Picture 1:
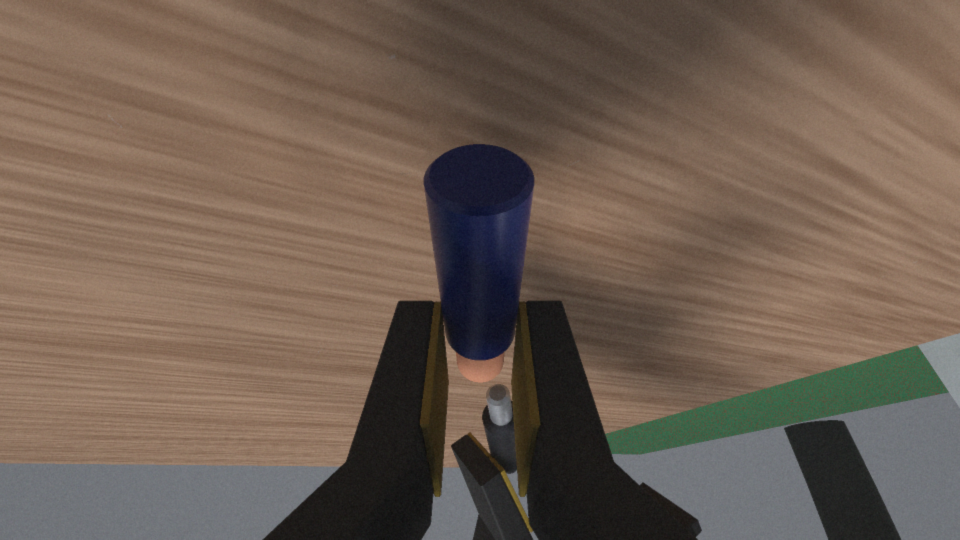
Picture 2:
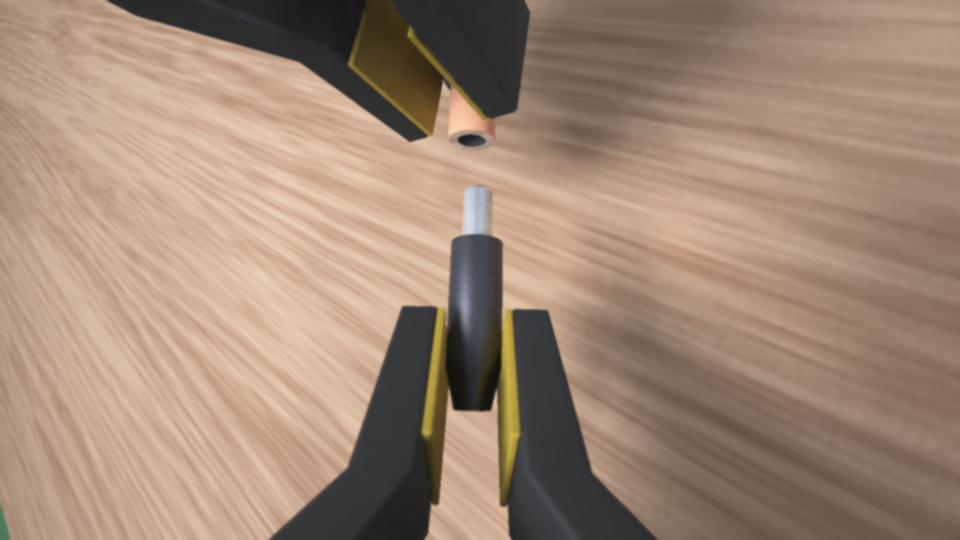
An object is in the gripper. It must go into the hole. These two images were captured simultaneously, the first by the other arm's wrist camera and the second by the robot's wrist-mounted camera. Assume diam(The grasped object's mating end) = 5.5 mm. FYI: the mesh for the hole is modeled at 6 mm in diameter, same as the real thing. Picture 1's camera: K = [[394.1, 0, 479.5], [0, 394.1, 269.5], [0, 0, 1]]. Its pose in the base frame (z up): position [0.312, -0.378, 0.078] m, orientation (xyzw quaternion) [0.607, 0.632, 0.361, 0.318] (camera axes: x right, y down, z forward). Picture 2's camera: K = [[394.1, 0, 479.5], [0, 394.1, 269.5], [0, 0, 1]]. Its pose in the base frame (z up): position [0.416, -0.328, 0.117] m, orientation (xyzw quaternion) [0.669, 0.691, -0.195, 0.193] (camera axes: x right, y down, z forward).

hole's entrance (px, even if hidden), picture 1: (480, 359)
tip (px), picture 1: (497, 392)
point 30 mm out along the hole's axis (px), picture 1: (480, 410)
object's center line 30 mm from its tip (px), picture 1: (506, 448)
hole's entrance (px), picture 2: (471, 140)
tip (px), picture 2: (478, 190)
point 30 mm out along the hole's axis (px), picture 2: (465, 286)
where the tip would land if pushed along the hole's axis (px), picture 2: (481, 131)
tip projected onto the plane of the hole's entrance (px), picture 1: (499, 370)
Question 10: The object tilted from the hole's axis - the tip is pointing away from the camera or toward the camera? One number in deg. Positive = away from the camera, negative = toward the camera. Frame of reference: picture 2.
10
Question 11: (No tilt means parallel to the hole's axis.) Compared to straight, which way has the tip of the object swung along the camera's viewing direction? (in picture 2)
Away from the camera
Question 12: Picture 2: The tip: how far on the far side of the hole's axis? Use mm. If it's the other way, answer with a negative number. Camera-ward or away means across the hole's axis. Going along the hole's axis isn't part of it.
-4
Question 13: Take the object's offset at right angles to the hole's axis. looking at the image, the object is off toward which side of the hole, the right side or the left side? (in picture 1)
the right side
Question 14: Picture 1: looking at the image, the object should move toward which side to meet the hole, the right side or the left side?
the left side
